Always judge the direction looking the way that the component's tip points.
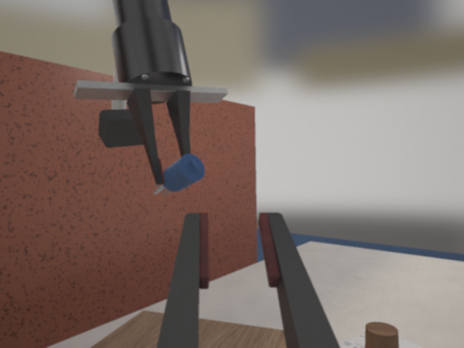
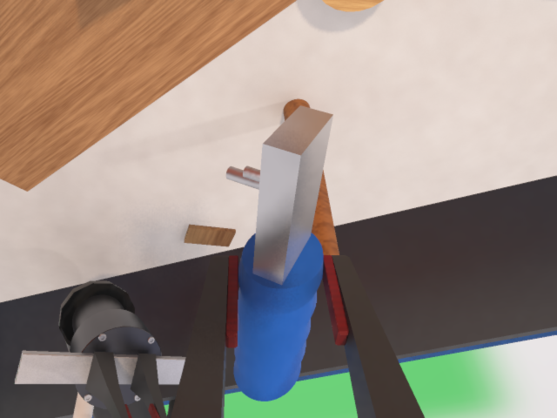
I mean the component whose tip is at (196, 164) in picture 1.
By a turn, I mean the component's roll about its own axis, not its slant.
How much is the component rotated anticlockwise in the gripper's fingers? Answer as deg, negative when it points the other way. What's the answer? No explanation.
-27
